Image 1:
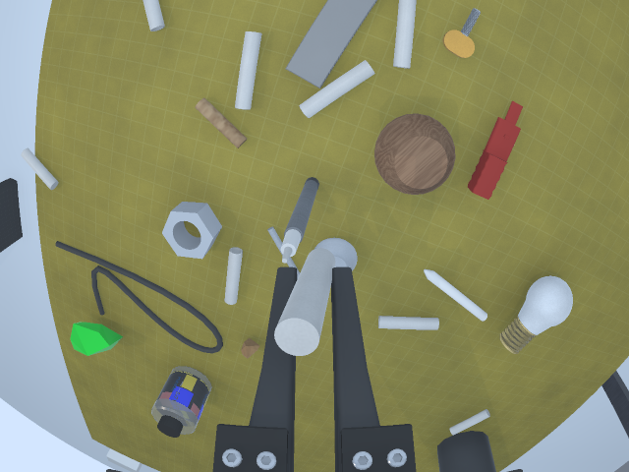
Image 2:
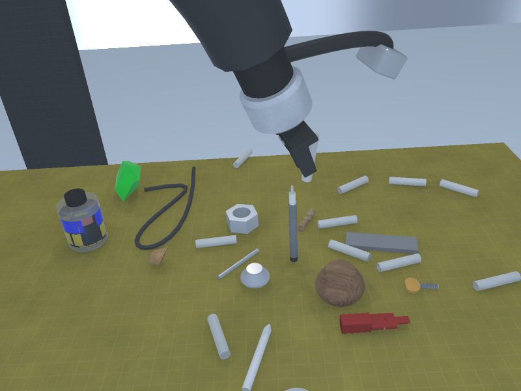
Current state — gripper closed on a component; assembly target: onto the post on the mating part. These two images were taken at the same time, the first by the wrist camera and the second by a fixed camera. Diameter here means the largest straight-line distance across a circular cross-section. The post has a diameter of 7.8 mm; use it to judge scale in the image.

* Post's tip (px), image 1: (284, 260)
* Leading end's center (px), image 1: (321, 261)
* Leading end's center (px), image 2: (306, 179)
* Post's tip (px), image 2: (292, 185)
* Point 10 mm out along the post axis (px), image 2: (291, 178)
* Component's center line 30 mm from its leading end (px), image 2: (310, 154)
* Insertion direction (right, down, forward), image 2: [0.06, 0.84, 0.54]
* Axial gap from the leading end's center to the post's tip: 14.7 mm
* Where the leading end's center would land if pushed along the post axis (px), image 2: (306, 191)
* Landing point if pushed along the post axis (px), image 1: (324, 243)

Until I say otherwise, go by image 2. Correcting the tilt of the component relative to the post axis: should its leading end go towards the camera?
No

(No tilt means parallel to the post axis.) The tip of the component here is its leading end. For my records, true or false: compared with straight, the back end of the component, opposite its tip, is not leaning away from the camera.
False

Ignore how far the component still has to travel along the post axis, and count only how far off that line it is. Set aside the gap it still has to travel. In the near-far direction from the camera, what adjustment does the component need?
Move it farther from the camera.

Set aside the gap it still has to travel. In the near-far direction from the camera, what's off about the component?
It's too near the camera.

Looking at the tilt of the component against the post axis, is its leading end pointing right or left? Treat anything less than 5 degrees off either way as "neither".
Left

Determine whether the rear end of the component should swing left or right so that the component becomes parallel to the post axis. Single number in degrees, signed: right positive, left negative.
-9

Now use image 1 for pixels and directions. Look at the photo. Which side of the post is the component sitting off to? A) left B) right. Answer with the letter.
B

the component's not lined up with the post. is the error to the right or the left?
to the right
